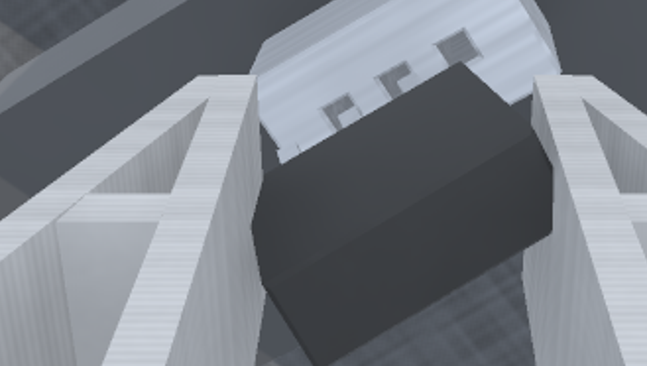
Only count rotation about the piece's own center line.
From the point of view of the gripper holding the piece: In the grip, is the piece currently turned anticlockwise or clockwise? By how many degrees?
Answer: 28° anticlockwise
